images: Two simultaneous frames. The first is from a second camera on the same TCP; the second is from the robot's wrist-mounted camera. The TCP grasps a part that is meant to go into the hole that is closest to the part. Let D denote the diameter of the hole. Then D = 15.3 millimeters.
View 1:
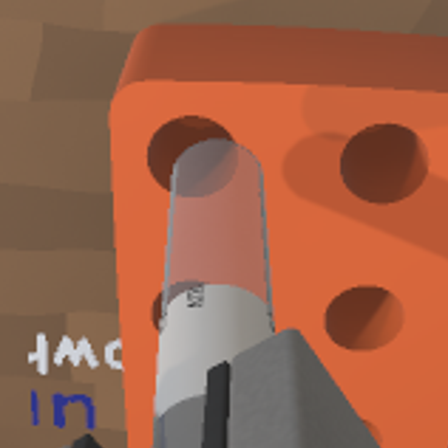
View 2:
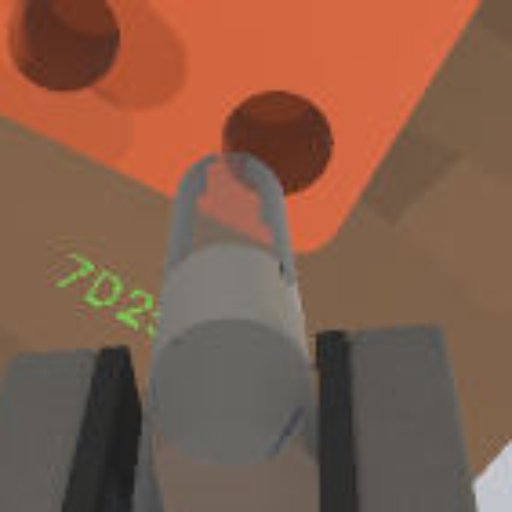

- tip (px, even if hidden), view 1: (217, 175)
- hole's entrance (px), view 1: (192, 157)
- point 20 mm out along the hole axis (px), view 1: (186, 213)
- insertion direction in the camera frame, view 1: [0.00, -0.62, 0.78]
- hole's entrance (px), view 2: (276, 144)
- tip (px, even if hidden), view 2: (229, 202)
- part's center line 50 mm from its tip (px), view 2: (230, 383)
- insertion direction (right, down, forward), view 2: [-0.02, -0.48, 0.88]
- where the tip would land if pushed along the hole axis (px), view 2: (232, 157)
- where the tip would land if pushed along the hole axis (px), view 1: (219, 133)

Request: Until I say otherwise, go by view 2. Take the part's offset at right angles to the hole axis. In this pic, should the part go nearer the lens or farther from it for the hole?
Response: Nearer

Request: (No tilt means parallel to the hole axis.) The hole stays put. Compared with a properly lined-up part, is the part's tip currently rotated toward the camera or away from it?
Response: The tip is rotated 6° away from the camera.

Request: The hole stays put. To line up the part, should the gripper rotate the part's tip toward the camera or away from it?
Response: Rotate the tip 6° toward the camera.

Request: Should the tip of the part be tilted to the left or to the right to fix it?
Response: The tip should be tilted to the right.

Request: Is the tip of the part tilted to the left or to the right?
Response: The tip is tilted to the left.
